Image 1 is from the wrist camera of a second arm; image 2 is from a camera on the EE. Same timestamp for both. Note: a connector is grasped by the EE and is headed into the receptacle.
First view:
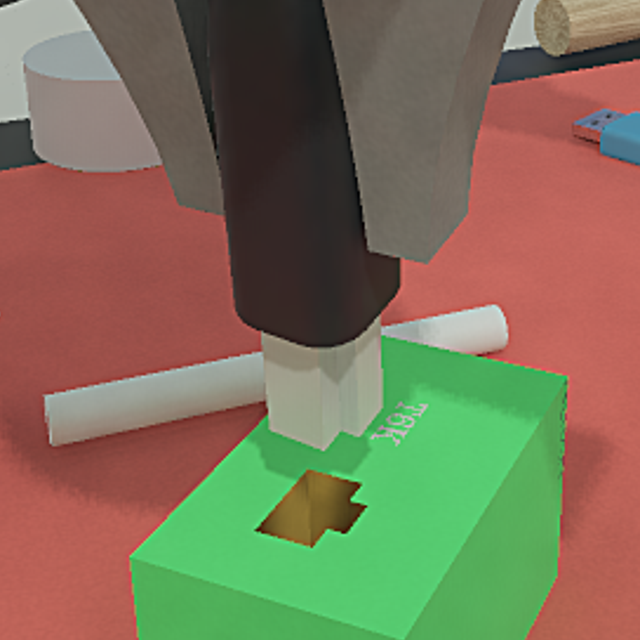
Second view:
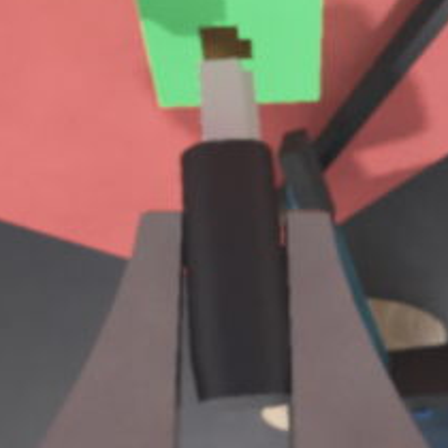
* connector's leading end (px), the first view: [326, 407]
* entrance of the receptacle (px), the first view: [310, 506]
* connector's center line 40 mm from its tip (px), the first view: [306, 76]
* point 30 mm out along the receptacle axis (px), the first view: [300, 254]
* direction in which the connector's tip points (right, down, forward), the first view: [-0.01, 0.82, 0.57]
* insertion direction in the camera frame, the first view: [-0.01, 0.91, 0.41]
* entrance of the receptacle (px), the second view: [220, 50]
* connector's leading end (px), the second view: [219, 79]
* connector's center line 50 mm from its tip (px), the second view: [244, 392]
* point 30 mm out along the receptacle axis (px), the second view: [218, 192]
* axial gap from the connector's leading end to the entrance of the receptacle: 10.2 mm
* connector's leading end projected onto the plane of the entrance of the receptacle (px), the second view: [220, 34]
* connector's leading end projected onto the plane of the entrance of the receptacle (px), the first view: [328, 486]
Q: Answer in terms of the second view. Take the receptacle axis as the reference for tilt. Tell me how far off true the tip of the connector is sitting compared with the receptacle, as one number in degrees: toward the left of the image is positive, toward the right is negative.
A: 5°
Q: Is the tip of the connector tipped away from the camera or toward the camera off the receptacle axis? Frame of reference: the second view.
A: toward
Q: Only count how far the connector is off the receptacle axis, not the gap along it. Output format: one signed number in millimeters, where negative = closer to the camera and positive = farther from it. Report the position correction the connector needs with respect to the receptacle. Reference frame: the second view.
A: 3.9
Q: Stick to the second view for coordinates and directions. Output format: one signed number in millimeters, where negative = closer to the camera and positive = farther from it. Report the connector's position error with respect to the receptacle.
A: -3.9
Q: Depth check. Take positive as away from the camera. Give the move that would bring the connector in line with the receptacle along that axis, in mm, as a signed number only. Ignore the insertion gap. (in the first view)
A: -3.3
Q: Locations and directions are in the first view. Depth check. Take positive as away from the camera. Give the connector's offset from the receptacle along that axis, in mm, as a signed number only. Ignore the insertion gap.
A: +3.3
